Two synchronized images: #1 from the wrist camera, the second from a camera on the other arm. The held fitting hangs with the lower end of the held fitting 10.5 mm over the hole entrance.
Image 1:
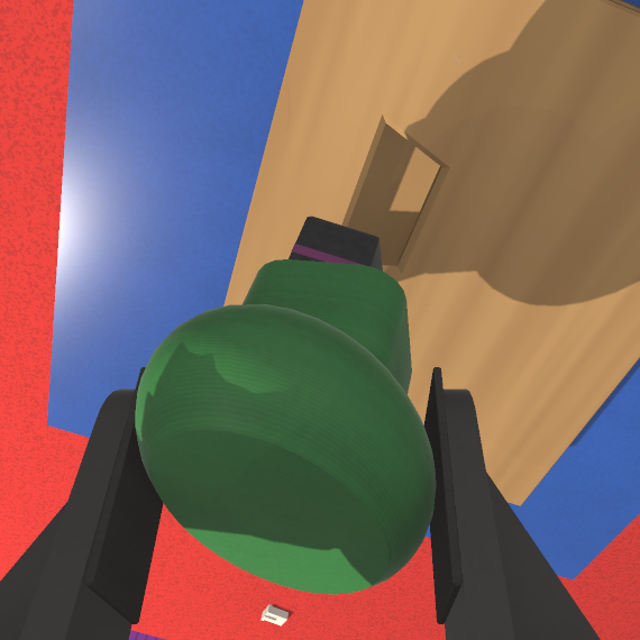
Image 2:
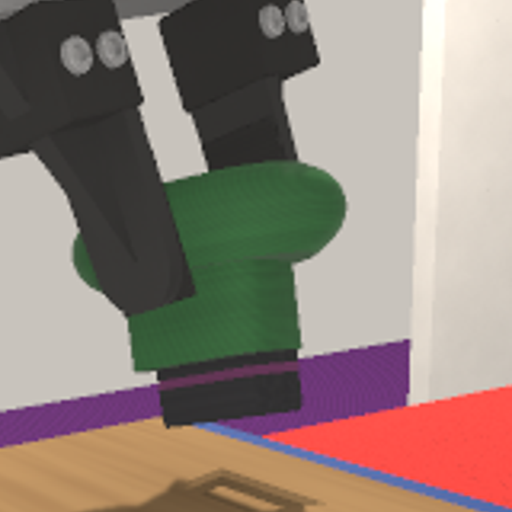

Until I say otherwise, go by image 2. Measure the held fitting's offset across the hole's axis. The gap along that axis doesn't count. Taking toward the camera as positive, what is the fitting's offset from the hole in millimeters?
-7 mm
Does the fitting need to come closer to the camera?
Yes.
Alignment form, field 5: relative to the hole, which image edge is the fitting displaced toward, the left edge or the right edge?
Left edge
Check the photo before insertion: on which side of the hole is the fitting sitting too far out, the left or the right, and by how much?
The left, 3 mm
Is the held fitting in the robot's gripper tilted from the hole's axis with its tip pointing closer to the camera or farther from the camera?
closer
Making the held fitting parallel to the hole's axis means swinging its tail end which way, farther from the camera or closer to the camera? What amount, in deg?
14° closer
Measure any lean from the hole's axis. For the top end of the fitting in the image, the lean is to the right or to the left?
left
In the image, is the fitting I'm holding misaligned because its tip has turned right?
Yes
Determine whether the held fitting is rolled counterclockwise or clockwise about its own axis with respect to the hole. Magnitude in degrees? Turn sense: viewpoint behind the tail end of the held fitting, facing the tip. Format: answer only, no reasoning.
23° counterclockwise
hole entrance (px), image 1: [388, 211]
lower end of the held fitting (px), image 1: [353, 279]
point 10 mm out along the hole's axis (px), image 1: [384, 241]
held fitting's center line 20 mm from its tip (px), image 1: [318, 387]
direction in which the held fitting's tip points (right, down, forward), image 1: [0.22, -0.72, 0.66]
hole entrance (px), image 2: [241, 491]
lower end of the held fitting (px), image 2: [224, 420]
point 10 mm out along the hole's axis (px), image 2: [241, 433]
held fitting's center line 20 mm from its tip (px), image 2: [210, 303]
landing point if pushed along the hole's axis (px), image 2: [224, 479]
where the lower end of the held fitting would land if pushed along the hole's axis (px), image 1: [360, 245]
